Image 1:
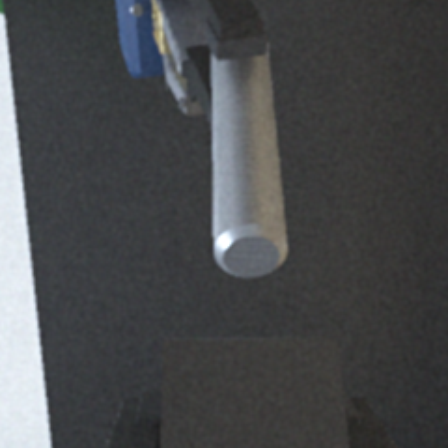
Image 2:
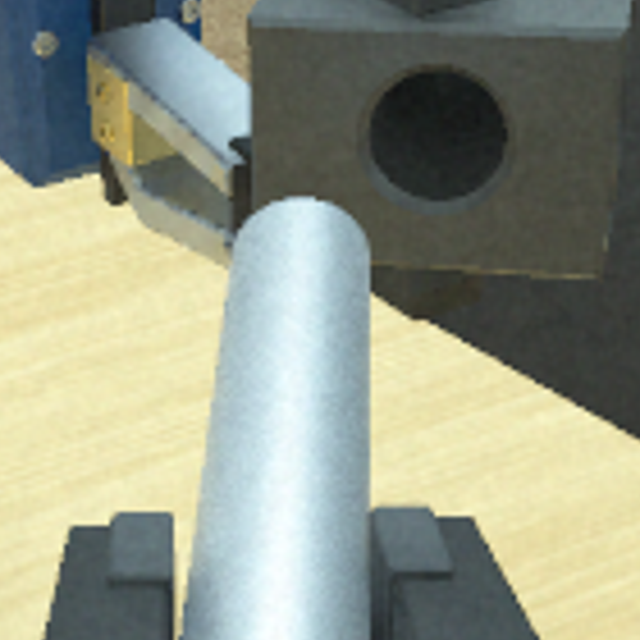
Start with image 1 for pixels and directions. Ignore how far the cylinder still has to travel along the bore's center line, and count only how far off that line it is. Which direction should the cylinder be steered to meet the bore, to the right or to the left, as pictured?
It should be steered to the left.
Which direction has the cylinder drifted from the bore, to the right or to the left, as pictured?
It has drifted to the right.
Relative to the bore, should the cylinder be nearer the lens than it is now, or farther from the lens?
Farther
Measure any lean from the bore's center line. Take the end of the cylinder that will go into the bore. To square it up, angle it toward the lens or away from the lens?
Away from the lens
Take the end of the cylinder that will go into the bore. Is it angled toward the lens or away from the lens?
Toward the lens
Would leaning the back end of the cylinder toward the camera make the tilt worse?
No
